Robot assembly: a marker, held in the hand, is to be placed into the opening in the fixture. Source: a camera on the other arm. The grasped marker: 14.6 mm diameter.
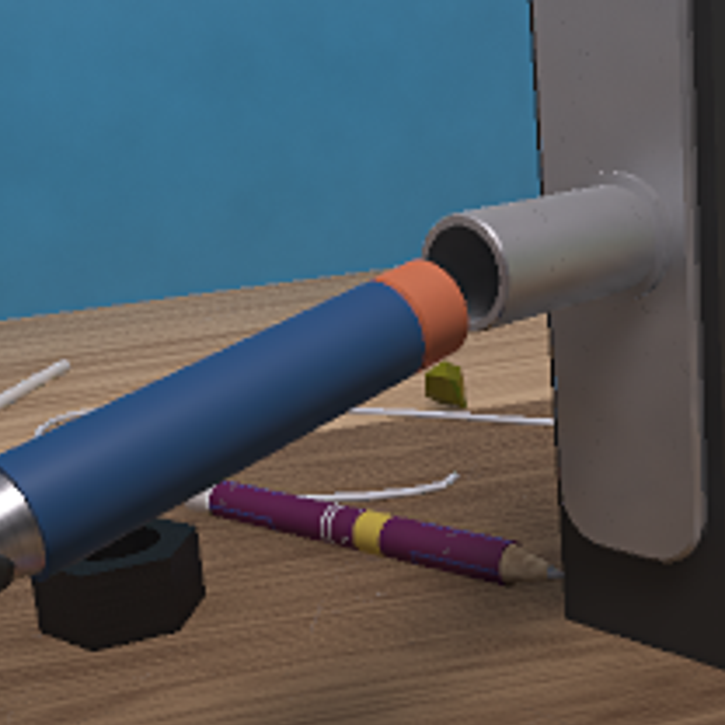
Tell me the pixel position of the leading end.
(434, 306)
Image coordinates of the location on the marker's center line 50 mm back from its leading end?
(150, 451)
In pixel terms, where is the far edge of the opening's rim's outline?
(428, 283)
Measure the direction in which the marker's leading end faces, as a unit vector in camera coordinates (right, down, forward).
[0.71, -0.38, 0.59]
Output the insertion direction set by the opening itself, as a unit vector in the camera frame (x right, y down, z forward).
[0.74, -0.22, 0.63]
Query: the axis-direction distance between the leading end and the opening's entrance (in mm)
11.7 mm
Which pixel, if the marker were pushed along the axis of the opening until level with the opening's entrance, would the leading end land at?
(489, 291)
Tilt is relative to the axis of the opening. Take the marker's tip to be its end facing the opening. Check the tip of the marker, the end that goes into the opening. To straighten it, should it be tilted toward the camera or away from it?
Away from it
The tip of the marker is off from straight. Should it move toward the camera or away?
away
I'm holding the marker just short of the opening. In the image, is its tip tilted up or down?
Up
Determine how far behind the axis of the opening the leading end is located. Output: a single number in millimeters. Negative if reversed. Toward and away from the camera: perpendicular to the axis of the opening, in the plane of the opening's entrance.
-4.6
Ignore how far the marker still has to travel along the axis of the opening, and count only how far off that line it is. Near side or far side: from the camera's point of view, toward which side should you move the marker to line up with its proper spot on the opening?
Far side
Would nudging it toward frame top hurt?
No
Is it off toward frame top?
No
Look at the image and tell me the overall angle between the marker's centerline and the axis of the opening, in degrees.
10 degrees
